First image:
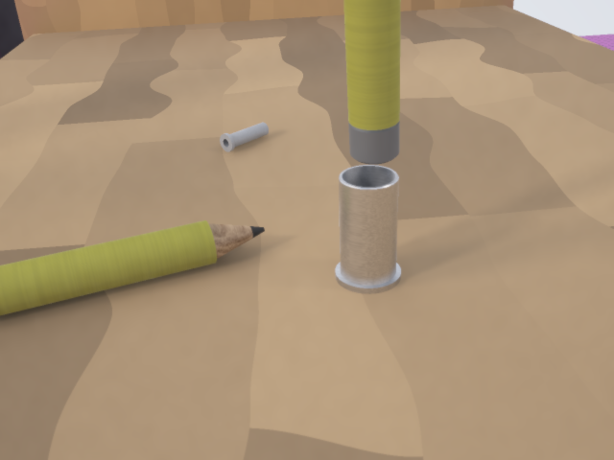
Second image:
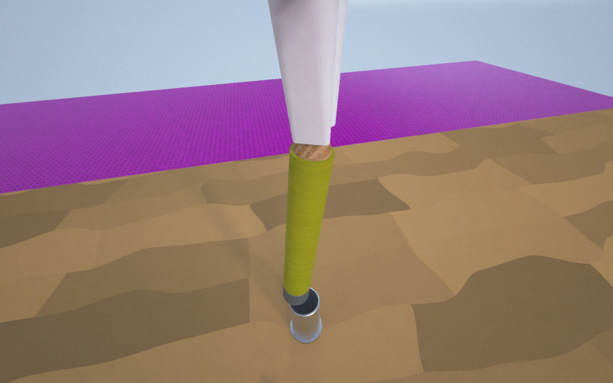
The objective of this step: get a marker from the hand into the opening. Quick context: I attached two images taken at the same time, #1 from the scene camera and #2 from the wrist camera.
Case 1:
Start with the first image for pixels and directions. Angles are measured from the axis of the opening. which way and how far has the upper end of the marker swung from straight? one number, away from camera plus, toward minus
-6.3°
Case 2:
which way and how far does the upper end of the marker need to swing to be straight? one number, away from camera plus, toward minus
+6.3°
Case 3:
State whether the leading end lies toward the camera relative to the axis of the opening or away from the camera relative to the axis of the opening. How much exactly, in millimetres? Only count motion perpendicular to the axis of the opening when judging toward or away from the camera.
away, 6.1 mm
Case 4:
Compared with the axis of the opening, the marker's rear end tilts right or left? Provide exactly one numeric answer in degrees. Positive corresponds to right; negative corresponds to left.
-1.4
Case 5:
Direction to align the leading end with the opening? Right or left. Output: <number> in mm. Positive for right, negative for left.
-2.2
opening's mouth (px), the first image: (368, 175)
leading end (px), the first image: (374, 153)
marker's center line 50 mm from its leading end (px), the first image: (372, 19)
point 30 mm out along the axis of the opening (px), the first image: (369, 97)
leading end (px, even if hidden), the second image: (295, 293)
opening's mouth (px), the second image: (304, 300)
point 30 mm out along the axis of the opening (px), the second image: (303, 277)
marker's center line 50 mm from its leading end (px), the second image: (300, 250)
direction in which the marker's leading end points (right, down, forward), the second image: [-0.08, 0.76, 0.64]
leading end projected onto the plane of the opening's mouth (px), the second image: (296, 297)
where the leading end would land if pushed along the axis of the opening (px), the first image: (374, 169)
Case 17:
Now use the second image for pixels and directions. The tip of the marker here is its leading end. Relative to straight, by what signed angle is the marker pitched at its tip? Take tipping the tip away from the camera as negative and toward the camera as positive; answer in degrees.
-1.8°
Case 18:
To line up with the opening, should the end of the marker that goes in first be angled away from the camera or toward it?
toward
